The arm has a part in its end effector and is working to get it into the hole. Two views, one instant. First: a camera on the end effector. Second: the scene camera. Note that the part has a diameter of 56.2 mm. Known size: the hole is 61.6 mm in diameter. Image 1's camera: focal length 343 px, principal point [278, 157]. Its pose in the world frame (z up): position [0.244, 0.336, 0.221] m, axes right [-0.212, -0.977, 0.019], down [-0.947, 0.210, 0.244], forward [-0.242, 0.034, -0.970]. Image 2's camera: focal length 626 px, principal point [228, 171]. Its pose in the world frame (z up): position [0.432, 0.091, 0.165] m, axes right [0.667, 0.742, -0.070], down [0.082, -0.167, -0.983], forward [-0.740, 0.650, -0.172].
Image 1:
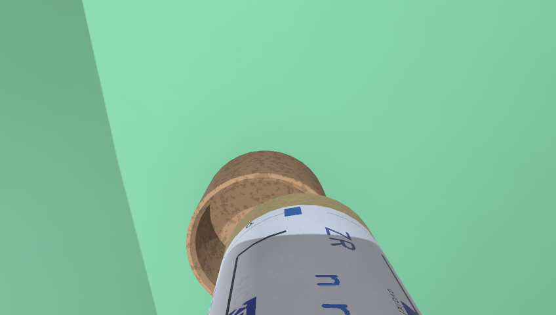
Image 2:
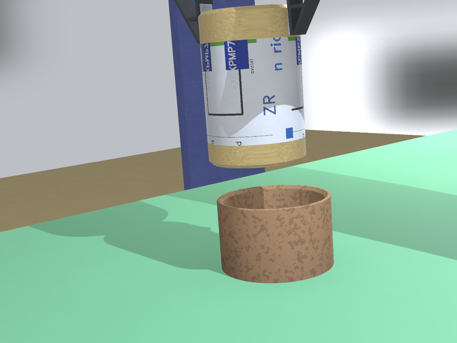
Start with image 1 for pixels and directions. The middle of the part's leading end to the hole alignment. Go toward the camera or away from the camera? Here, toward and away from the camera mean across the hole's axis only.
away
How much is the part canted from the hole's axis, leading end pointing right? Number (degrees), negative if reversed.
0
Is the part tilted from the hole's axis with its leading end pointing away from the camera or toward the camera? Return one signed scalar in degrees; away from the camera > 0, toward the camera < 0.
0
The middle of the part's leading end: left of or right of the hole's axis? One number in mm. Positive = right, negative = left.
14
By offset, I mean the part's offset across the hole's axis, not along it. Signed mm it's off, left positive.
-14 mm
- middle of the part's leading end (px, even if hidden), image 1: [300, 262]
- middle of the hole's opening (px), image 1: [263, 247]
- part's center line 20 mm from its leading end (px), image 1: [305, 297]
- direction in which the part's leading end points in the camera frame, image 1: [-0.02, -0.24, 0.97]
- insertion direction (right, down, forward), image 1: [-0.02, -0.24, 0.97]
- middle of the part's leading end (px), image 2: [257, 160]
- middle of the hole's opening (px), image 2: [273, 196]
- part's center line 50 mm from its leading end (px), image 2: [252, 73]
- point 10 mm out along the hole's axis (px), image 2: [272, 180]
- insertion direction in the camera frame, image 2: [0.07, 0.98, 0.17]
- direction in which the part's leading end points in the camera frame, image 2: [0.07, 0.98, 0.17]
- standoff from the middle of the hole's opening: 25 mm
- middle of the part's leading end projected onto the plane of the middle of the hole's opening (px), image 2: [260, 201]
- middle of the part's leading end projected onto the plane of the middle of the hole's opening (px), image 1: [295, 232]
